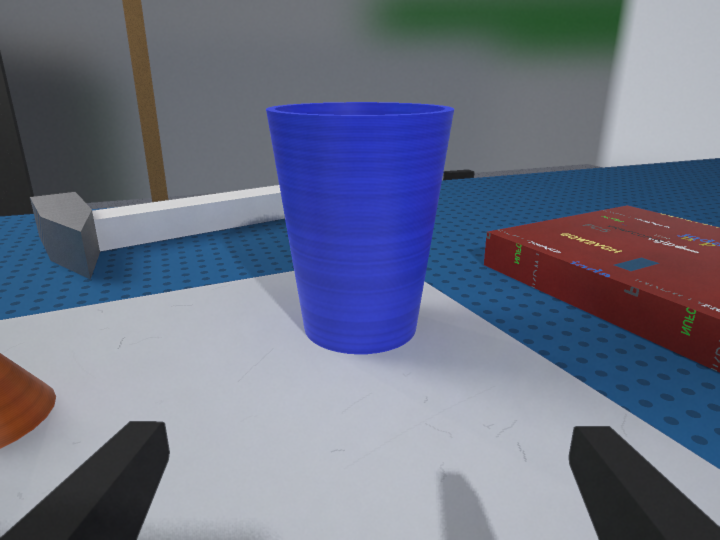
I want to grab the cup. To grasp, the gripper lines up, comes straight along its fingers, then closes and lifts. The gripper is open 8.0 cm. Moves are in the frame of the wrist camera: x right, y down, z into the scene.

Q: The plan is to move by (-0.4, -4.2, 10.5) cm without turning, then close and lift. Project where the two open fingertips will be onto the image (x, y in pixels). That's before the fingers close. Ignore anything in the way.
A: (253, 249) and (452, 250)

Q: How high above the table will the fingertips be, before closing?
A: 4.9 cm

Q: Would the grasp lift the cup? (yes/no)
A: no

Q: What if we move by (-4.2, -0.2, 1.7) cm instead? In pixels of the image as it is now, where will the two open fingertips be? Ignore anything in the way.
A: (11, 405) and (357, 408)
